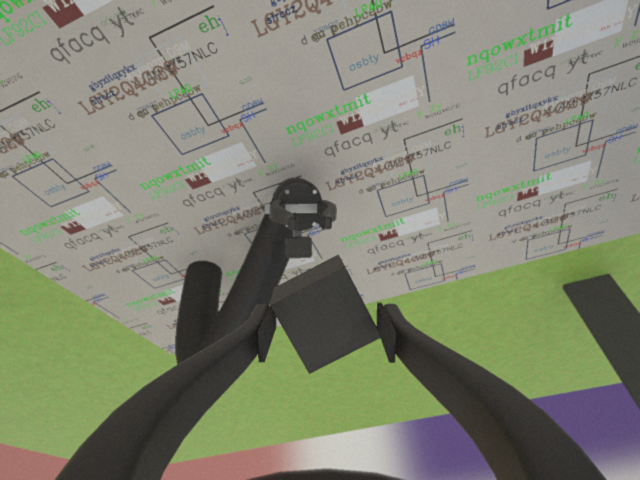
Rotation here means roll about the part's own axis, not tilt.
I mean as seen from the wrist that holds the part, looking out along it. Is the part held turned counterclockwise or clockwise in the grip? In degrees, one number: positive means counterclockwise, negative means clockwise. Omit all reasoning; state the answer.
27
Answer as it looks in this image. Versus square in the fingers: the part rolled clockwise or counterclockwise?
Counterclockwise
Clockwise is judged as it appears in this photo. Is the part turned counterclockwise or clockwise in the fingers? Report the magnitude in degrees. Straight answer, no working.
Counterclockwise, 27°
